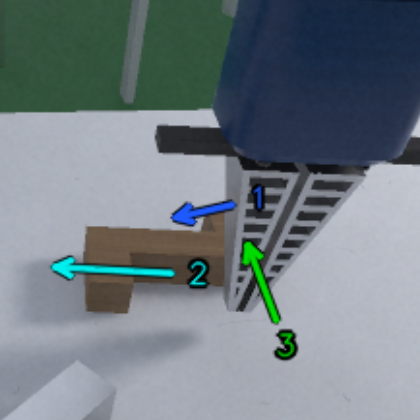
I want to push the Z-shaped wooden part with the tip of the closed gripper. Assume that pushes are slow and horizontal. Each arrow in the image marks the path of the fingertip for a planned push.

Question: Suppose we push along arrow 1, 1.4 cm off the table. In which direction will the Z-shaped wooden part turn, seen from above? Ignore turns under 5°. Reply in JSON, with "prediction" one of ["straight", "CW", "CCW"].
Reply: {"prediction": "straight"}
